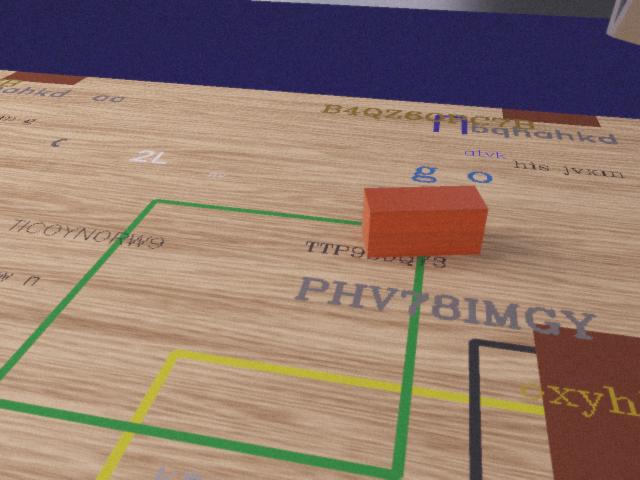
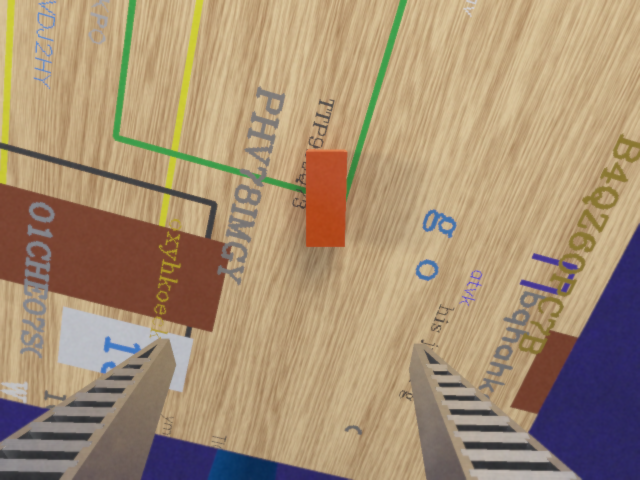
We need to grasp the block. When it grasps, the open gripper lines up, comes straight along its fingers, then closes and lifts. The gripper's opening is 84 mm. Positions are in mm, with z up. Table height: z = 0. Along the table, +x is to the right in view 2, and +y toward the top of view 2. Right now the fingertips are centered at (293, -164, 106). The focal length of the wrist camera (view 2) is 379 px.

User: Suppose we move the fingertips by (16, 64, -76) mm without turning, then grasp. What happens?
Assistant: The fingers miss it, and close on air.

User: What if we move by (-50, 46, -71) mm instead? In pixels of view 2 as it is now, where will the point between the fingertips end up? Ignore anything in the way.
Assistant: (201, 192)

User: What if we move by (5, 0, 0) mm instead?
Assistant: (305, 354)

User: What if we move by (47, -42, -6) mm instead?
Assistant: (412, 438)

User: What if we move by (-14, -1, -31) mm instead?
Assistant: (264, 314)
